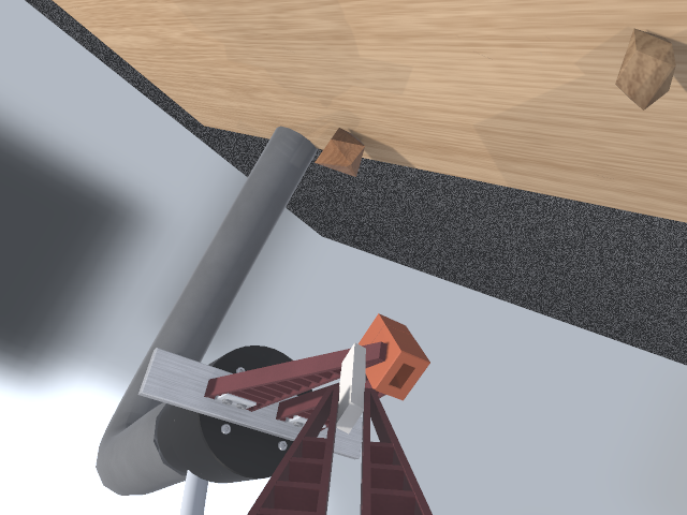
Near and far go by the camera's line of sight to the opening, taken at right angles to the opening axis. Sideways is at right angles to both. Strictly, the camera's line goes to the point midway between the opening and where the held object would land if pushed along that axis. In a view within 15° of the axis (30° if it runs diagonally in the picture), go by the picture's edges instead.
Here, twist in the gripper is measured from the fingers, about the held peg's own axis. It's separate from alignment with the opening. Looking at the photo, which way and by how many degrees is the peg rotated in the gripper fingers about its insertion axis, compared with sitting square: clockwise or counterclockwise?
clockwise, 26°

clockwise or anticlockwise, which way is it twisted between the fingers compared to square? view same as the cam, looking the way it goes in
clockwise

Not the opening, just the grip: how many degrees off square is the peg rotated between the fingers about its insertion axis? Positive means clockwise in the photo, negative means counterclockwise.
26°

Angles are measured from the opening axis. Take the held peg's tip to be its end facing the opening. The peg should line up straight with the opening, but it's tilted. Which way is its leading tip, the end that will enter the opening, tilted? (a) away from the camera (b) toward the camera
a

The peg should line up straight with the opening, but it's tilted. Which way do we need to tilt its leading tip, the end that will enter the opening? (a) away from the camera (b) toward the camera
b

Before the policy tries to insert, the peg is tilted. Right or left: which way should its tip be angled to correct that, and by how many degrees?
Left, 11 degrees

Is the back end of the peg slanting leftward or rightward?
It slants leftward.

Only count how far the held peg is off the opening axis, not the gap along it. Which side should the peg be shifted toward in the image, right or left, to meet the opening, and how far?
Right, 11.9 mm

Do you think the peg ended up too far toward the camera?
Yes
